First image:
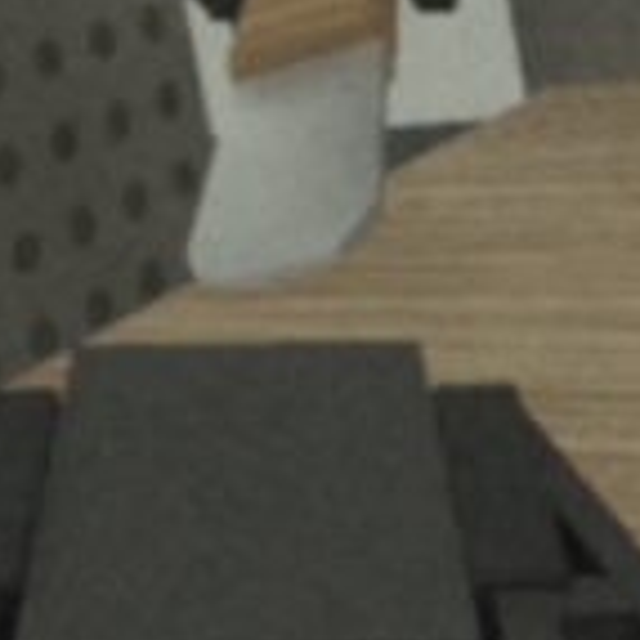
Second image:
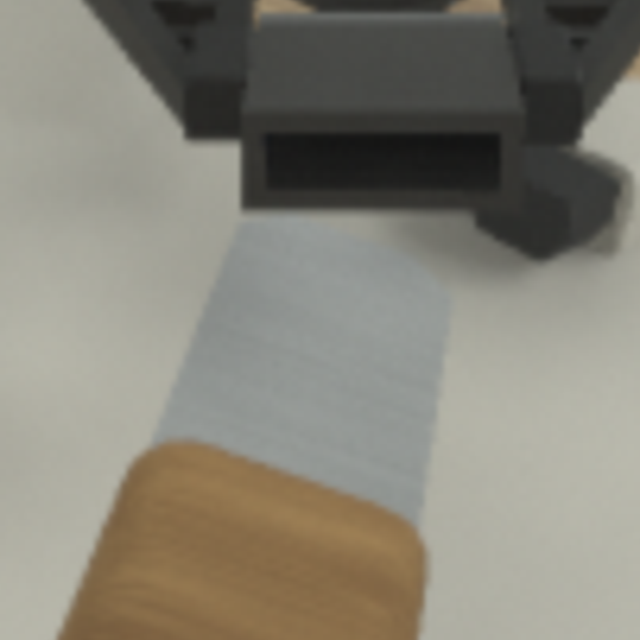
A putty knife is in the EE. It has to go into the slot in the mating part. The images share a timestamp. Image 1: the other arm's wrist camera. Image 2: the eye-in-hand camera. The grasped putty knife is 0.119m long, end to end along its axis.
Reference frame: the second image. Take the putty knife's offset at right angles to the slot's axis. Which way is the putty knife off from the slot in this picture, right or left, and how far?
Left, 3.0 mm
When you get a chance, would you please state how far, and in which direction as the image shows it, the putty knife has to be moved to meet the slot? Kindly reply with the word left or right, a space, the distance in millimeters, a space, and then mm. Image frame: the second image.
right 3.0 mm
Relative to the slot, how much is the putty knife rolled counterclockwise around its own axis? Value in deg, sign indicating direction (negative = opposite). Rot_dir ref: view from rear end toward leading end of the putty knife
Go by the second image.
-18
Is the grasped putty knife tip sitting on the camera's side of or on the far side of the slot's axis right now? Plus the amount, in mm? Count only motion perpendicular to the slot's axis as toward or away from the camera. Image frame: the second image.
far side, 0.3 mm
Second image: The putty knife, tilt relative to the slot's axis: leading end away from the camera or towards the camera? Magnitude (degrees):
towards, 1 degree
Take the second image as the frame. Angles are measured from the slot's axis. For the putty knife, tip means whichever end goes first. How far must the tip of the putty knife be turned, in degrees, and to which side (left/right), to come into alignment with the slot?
5 degrees, left
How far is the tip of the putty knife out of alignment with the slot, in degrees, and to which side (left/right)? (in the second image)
5 degrees, right
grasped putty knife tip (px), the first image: [279, 272]
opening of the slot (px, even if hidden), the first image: [247, 400]
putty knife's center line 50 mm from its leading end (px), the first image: [306, 94]
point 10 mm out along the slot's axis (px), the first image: [247, 339]
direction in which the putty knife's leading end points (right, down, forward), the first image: [-0.08, 0.25, -0.96]
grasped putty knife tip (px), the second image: [350, 240]
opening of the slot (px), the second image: [382, 162]
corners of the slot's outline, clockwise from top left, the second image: [264, 131], [501, 133], [499, 192], [264, 189]
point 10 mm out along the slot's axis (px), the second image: [382, 192]
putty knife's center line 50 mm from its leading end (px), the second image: [285, 481]
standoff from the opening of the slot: 23.3 mm
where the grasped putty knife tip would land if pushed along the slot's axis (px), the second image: [351, 165]
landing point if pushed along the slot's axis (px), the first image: [284, 403]
